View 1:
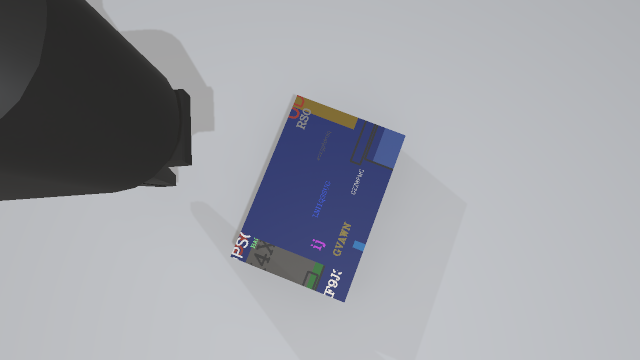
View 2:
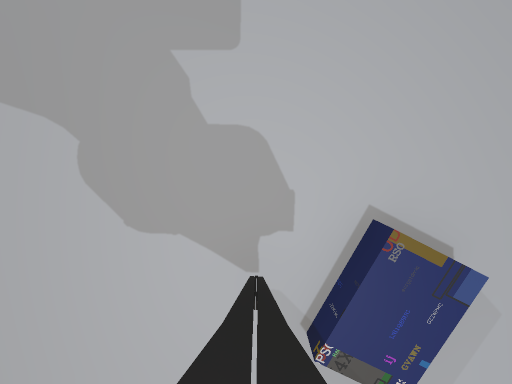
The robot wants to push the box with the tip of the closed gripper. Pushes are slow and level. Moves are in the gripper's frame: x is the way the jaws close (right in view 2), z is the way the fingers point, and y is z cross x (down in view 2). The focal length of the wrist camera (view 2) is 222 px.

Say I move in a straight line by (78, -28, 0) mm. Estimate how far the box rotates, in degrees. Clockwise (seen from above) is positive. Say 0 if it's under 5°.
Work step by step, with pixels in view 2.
The push goes from (256, 279) to (394, 237).
In view 2, it goes mostly right.
The center of mass is at (387, 308).
The push's line passes above the center of mass.
Pushing right, above the center of mass, turns it clockwise.
Answer: 20

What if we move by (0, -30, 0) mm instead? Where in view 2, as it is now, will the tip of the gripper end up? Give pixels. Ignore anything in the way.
(257, 231)

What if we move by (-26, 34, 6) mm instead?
(215, 323)
